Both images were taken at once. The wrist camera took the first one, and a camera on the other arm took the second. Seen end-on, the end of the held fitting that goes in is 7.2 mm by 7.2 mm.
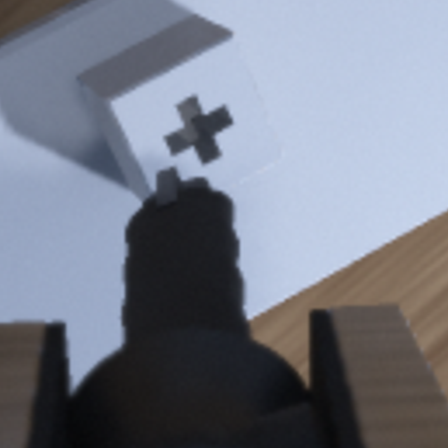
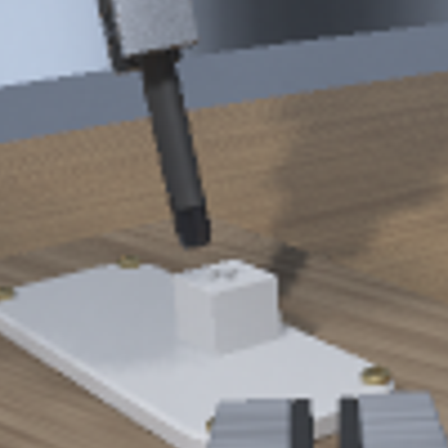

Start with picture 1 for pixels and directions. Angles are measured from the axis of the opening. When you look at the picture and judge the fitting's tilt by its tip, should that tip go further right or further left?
The tip should go further left.
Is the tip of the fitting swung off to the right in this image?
Yes.
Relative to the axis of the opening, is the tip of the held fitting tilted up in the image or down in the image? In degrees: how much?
up, 7 degrees
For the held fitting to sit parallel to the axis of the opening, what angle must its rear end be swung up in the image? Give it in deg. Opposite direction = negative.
+7
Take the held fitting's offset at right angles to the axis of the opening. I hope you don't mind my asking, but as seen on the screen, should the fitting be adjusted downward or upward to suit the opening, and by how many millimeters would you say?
Upward, 4.8 mm
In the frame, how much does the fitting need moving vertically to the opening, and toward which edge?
4.8 mm, toward the top edge
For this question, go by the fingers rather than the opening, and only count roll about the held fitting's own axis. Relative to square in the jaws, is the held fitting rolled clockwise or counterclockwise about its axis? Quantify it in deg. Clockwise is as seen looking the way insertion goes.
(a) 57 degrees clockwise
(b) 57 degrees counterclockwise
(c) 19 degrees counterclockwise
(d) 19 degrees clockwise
c
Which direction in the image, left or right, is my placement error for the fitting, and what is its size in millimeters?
Left, 3.9 mm
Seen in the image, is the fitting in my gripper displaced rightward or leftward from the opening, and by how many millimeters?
Leftward, 3.9 mm
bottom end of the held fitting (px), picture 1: [178, 189]
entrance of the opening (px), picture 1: [199, 130]
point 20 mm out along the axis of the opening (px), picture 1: [264, 179]
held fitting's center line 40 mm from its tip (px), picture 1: [186, 393]
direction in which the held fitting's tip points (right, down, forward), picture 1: [-0.02, -0.45, 0.89]
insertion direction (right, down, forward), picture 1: [-0.29, -0.33, 0.90]
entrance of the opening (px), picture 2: [224, 274]
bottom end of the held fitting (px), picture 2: [197, 247]
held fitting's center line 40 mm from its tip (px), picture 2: [155, 58]
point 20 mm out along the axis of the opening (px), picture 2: [218, 180]
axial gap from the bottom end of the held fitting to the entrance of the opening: 5.2 mm
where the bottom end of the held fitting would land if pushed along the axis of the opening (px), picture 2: [199, 271]
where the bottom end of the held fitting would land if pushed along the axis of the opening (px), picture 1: [163, 176]
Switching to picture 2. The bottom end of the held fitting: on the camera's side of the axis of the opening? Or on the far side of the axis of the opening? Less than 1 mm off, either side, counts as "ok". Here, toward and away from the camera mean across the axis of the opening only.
far side
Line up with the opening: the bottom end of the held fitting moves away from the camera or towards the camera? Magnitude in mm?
towards, 3.4 mm
